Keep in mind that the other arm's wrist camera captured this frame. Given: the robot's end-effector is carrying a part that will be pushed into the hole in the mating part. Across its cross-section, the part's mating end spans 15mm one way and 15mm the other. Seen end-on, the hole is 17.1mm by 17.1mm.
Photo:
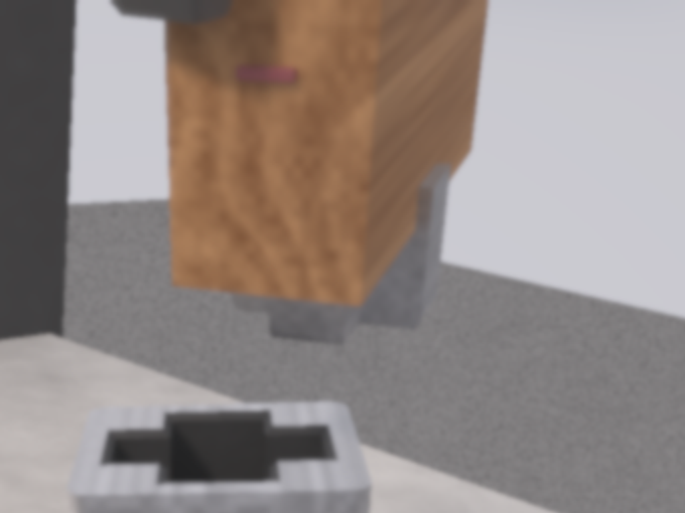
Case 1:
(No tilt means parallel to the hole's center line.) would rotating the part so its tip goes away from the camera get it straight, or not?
no

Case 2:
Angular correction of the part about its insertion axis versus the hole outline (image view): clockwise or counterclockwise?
counterclockwise

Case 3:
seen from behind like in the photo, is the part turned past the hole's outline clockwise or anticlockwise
clockwise

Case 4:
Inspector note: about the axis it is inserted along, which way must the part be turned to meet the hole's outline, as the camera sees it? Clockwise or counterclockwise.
counterclockwise

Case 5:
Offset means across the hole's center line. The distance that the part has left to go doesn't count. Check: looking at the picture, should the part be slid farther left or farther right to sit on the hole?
Farther left

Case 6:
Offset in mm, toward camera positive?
-5.2 mm

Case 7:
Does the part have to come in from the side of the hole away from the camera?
Yes
